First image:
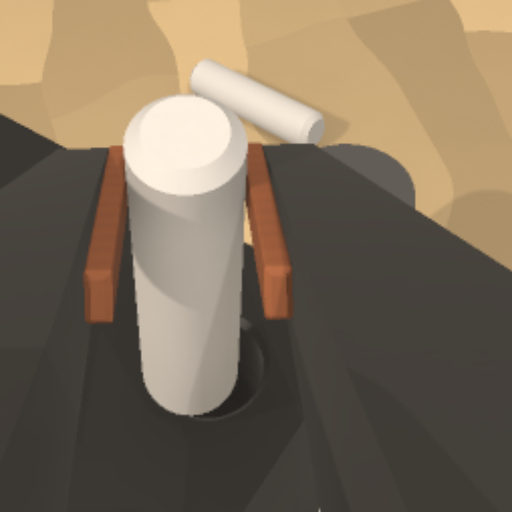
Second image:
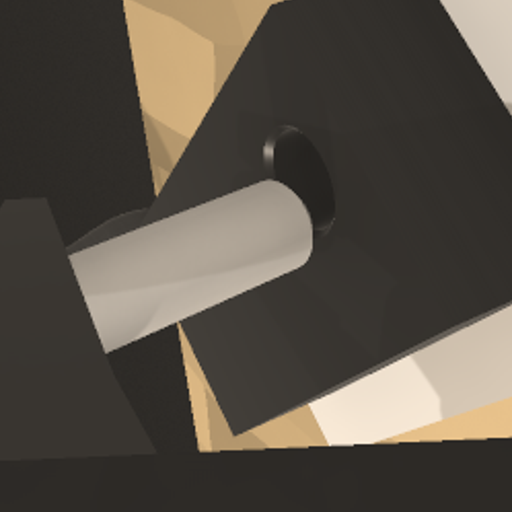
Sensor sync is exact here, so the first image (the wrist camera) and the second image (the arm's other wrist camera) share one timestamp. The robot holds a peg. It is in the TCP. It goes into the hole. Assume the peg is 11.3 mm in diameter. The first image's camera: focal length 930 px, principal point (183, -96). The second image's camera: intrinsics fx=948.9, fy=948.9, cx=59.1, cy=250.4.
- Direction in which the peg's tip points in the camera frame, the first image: [0.01, 0.79, 0.61]
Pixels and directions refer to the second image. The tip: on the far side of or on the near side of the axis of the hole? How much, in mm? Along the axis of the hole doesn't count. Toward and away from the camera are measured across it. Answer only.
Near side, 2 mm
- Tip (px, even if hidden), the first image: (190, 371)
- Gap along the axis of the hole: 4 mm
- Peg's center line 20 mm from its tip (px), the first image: (188, 279)
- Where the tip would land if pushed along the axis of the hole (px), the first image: (194, 393)
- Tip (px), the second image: (288, 221)
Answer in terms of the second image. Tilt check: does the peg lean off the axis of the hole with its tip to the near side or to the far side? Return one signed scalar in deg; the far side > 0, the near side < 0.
11
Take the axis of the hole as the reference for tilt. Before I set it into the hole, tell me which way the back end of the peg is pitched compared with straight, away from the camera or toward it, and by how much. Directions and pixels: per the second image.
Toward the camera by 11°
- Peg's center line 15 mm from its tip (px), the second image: (191, 261)
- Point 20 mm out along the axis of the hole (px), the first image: (191, 250)
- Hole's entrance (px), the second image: (297, 182)
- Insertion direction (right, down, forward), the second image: [0.91, -0.34, 0.25]
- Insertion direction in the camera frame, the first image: [0.12, 0.87, 0.48]
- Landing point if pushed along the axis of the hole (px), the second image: (316, 209)
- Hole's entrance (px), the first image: (209, 362)
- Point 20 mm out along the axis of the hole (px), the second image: (156, 235)
